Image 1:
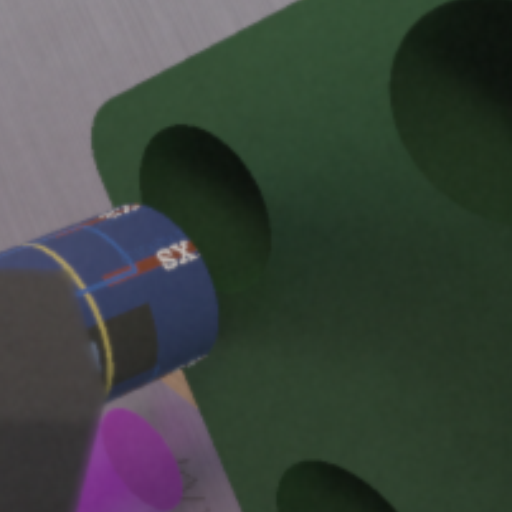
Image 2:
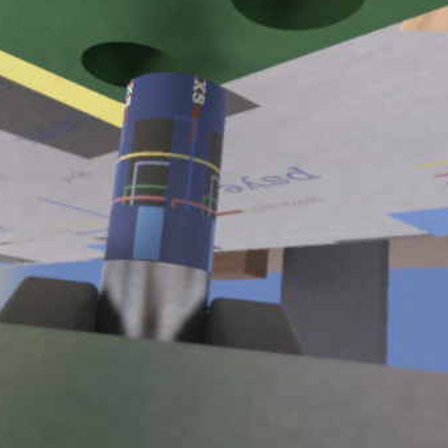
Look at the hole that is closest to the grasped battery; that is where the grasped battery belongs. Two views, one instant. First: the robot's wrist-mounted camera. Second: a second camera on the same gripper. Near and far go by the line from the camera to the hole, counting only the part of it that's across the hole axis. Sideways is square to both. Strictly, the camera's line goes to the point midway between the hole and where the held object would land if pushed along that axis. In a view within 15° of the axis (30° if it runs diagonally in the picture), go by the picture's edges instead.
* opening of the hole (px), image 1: (200, 208)
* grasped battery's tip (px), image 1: (157, 282)
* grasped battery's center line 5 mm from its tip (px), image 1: (122, 297)
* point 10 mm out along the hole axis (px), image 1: (129, 236)
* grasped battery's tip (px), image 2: (177, 93)
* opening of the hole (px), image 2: (131, 67)
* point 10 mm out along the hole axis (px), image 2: (124, 118)
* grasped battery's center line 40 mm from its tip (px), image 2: (152, 315)
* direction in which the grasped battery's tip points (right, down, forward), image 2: [0.11, -0.97, 0.24]
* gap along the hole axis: 4.2 mm
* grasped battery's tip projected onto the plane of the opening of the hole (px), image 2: (179, 72)
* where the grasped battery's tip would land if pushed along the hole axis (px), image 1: (186, 270)
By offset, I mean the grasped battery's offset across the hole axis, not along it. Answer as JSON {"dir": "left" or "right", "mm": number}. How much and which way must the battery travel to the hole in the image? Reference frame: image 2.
{"dir": "left", "mm": 8.9}
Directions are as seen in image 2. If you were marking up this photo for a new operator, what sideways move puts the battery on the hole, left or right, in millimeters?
Left, 8.9 mm
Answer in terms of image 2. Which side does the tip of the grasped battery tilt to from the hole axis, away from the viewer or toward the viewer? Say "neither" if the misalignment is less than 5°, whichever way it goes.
neither
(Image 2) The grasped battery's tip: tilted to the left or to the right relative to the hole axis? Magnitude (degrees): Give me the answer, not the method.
0°
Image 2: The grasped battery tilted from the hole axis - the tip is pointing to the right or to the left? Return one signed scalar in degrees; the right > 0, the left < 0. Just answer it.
0
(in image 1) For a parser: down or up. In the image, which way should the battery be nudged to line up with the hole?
up
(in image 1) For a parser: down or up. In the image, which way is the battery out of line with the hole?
down
